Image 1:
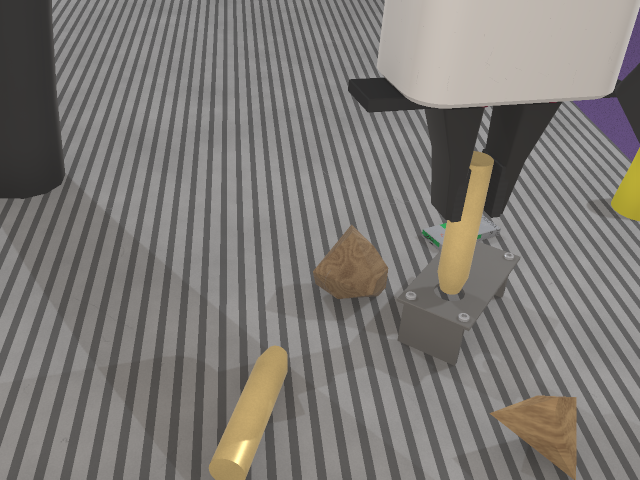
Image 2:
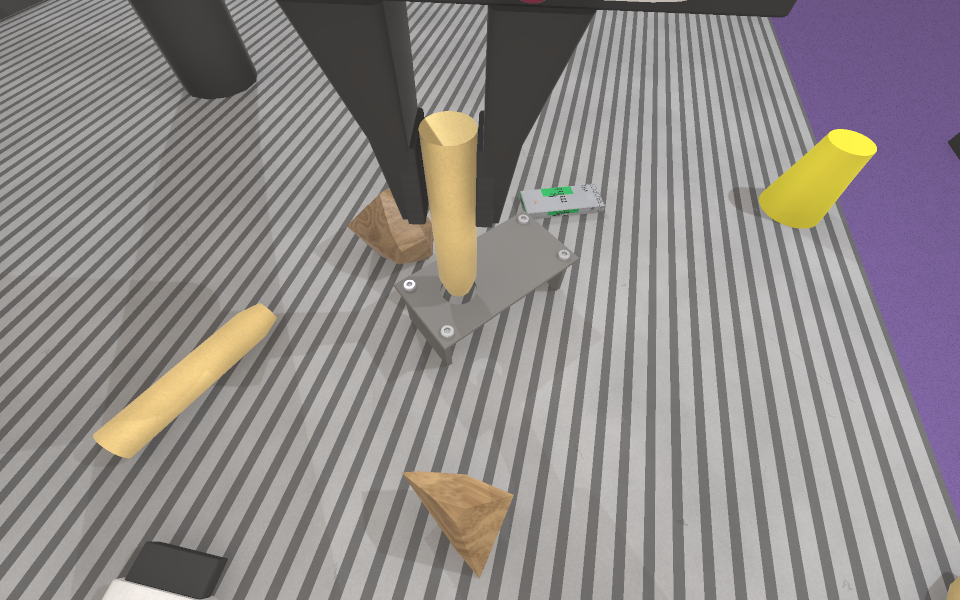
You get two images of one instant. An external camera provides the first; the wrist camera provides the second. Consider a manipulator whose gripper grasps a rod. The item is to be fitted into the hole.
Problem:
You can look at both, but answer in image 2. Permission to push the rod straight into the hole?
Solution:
Yes. It's lined up and straight, so slide it straight in.
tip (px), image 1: (450, 288)
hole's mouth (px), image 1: (449, 291)
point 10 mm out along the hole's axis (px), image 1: (452, 276)
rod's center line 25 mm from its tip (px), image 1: (458, 249)
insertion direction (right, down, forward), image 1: [-0.07, 0.84, 0.54]
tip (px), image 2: (458, 286)
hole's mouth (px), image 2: (458, 289)
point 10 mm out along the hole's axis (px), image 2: (458, 276)
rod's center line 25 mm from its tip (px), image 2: (456, 250)
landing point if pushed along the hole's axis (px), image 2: (458, 289)
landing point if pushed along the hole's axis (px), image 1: (449, 291)
